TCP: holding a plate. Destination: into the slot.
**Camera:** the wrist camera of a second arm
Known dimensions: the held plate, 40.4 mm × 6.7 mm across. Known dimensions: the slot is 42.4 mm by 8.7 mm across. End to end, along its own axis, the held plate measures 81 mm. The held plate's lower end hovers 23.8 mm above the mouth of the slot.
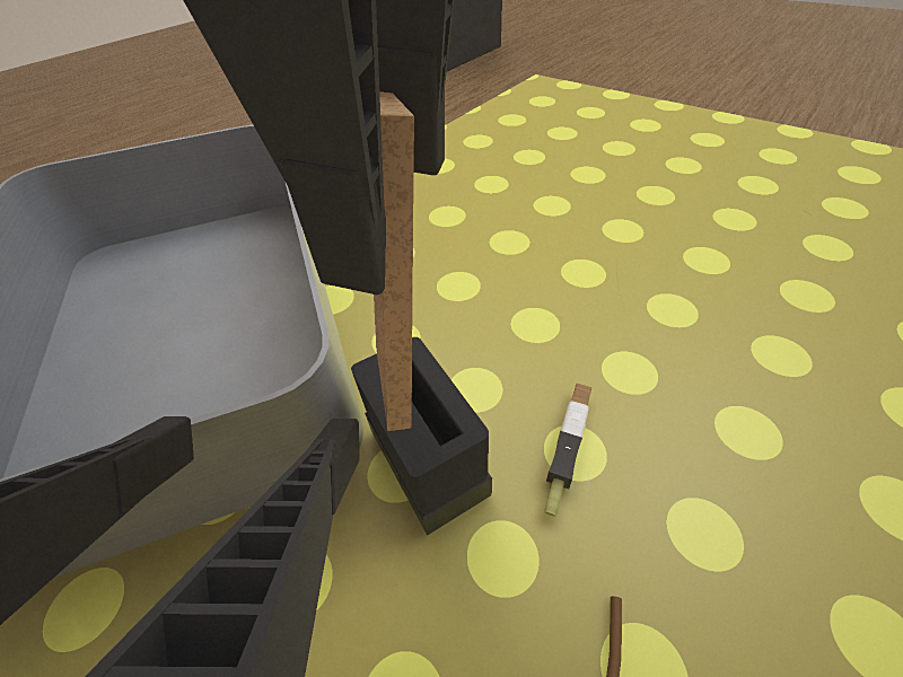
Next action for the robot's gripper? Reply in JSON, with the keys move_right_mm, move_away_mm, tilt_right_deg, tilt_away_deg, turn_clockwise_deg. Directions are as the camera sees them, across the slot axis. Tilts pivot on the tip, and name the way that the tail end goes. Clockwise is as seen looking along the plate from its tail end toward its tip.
{"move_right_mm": 9.5, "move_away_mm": 9.3, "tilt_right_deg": -9, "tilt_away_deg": -12, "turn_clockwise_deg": -18}

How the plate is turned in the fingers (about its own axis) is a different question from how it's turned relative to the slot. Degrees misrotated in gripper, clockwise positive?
-27.1°
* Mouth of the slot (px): [422, 396]
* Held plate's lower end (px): [391, 384]
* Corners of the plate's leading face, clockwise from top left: [376, 348], [395, 347], [411, 428], [387, 431]
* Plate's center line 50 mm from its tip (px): [388, 235]
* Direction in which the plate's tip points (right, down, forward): [-0.06, 0.82, 0.57]
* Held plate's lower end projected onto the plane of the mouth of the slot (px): [401, 423]
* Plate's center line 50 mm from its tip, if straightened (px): [359, 260]
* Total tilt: 15.0°
